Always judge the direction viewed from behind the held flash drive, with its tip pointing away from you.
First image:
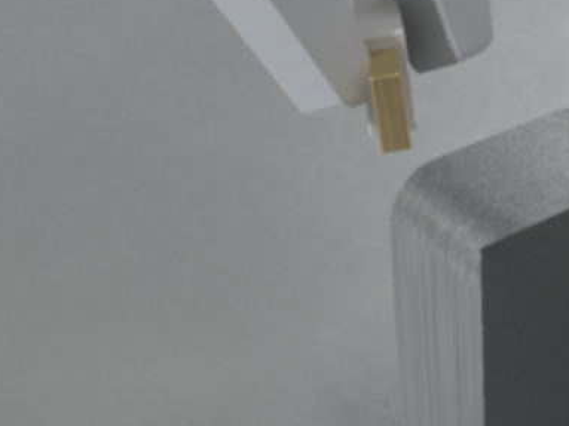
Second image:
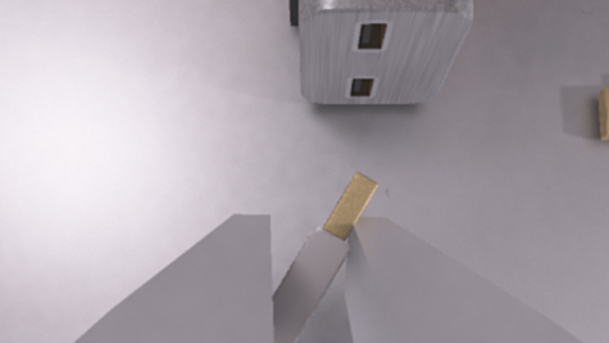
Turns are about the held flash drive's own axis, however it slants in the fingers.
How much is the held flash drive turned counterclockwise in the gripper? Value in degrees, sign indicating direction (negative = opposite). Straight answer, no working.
3
